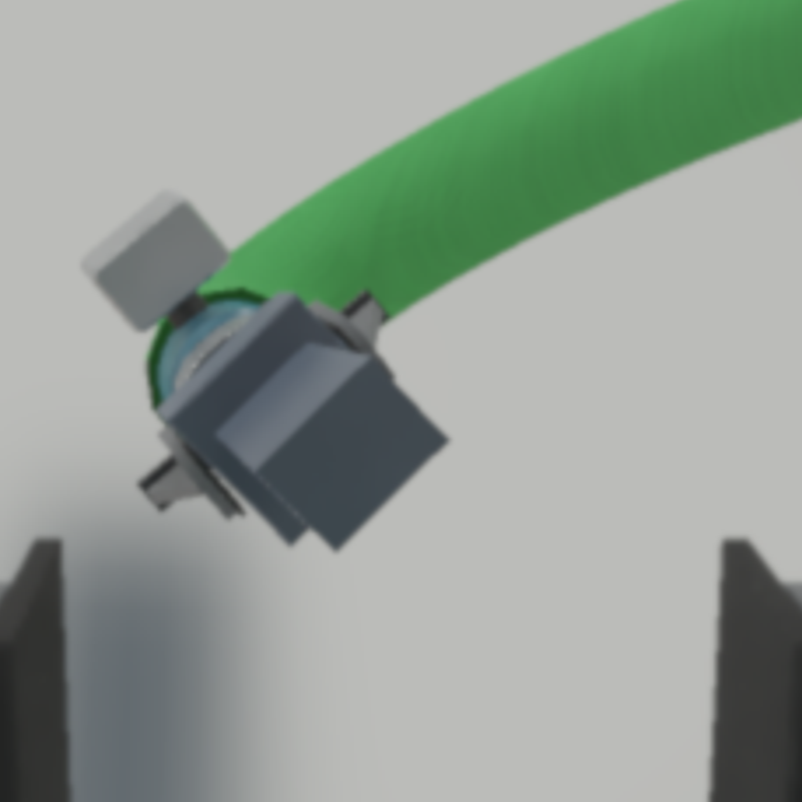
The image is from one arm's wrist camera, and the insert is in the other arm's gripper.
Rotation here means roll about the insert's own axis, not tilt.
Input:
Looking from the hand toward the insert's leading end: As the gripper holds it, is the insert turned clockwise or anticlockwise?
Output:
clockwise
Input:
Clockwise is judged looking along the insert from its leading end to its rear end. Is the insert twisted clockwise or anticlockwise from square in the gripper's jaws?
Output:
anticlockwise
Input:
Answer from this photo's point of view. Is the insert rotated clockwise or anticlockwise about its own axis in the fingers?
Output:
anticlockwise
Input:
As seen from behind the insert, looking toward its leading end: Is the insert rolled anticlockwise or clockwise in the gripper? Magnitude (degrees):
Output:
clockwise, 4 deg
